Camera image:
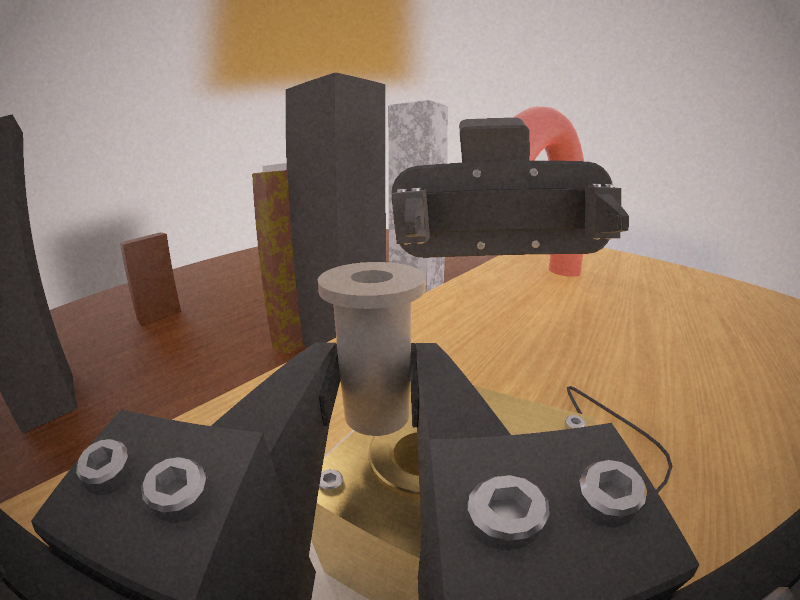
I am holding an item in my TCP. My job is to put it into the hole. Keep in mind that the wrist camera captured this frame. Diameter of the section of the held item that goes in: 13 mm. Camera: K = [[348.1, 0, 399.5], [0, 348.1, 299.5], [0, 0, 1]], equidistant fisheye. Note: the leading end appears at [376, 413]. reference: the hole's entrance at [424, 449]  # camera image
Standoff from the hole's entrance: 8.6 mm

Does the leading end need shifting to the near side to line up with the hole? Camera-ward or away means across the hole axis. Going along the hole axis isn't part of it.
Yes

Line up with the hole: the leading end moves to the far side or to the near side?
Near side
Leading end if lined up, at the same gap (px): [426, 419]
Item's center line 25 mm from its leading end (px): [372, 296]
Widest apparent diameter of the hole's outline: 63 px
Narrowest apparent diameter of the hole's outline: 44 px
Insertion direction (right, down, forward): [0.00, 0.93, 0.37]

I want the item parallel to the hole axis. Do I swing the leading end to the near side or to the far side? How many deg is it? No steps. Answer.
0 degrees
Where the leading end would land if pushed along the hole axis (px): [378, 443]
